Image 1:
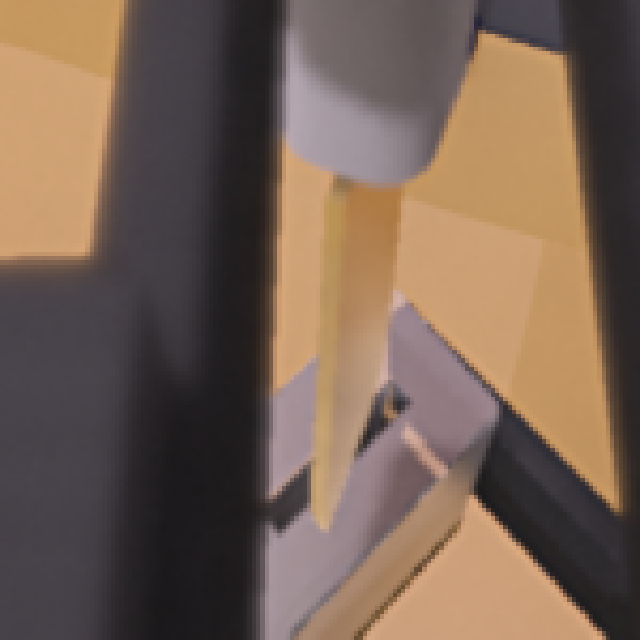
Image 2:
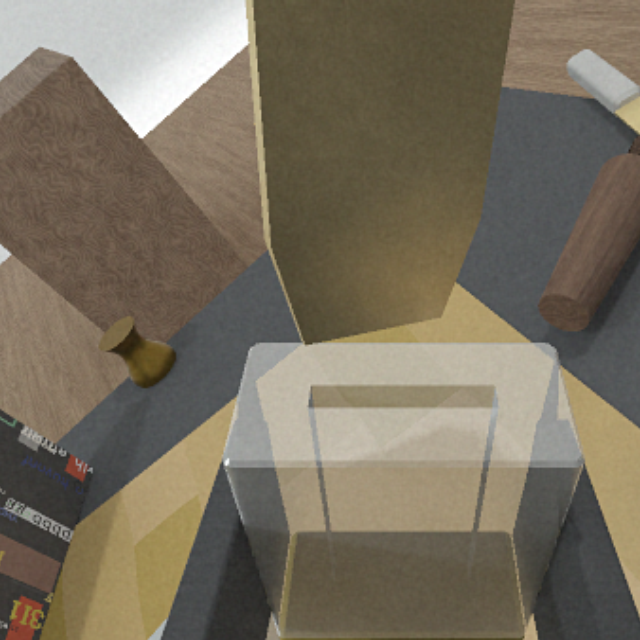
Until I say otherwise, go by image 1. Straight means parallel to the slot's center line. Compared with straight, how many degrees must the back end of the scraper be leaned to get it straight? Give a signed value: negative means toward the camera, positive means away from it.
-7°

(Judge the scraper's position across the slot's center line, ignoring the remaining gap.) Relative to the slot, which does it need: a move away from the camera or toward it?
away

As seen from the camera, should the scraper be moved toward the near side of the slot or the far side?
far

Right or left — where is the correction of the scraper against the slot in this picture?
Left

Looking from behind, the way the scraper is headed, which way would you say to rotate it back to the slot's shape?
Clockwise.

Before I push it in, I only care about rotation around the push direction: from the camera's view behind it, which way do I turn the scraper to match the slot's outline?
Clockwise

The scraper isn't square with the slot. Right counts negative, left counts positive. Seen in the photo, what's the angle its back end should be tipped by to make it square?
-2°
